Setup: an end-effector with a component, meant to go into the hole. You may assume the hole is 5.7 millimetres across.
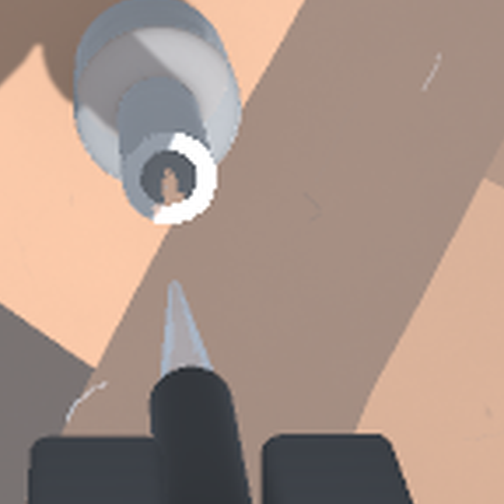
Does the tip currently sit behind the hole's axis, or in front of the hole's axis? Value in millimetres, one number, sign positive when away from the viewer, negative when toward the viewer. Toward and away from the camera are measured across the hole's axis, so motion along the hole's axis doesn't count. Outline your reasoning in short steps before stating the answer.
Tip at (174, 286), hole at (169, 178)
Gap along the axis ≈ 16.1 mm
Pushed straight in, it lands at (167, 238)
Its miss has a component of 59.1 px away from the viewer
Scale that way ≈ 9.66 px/mm
Offset = 59.1 / 9.66 = 6.1 mm
Answer: 6.1
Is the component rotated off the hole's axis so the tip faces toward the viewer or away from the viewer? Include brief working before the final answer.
If it were straight, the component would be seen about 18° from end-on
It's seen about 20° from end-on
Its tail end leans 20 - 18 = 2° away from the viewer, so its tip points toward the viewer
Answer: Toward
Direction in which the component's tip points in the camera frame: [0.01, -0.27, 0.96]
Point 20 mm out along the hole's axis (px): (178, 234)
